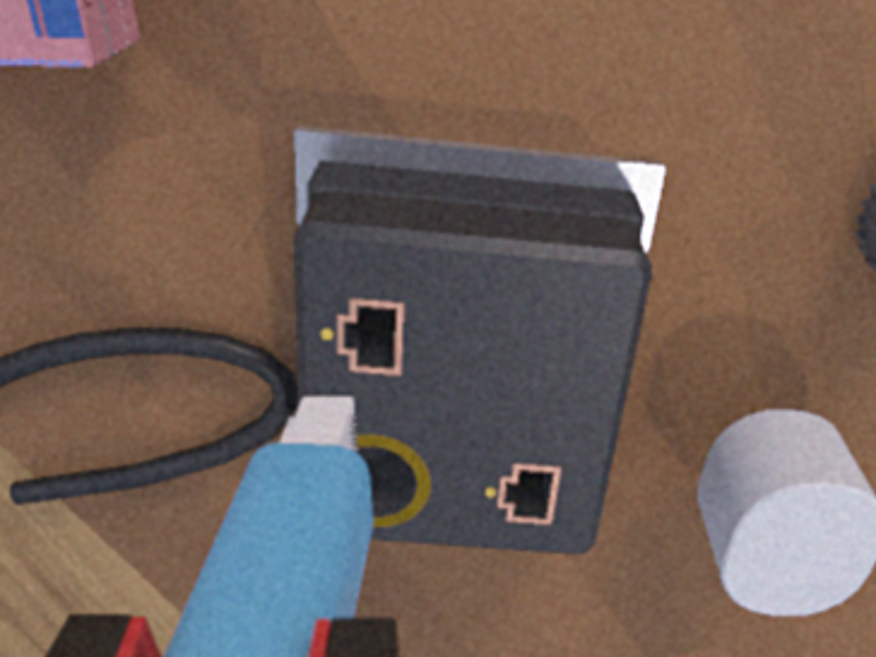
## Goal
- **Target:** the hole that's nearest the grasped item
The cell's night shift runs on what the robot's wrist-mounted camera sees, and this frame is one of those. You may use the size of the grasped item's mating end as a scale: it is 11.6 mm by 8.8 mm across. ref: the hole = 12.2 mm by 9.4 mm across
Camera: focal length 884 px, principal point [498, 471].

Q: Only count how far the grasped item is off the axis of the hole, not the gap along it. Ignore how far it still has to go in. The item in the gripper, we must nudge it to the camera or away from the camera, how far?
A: Away from the camera, 4.7 mm.
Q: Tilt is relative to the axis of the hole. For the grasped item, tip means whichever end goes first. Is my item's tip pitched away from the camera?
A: Yes.
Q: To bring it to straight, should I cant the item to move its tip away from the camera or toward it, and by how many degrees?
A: Tip toward the camera, 2°
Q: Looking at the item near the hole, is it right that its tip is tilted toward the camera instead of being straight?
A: No
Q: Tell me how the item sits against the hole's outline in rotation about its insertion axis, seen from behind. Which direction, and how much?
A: Counterclockwise, 5 degrees
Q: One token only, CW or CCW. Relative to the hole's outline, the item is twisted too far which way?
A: CCW
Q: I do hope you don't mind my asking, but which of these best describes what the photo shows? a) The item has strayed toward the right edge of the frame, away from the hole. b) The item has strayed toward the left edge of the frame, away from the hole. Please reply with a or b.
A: b
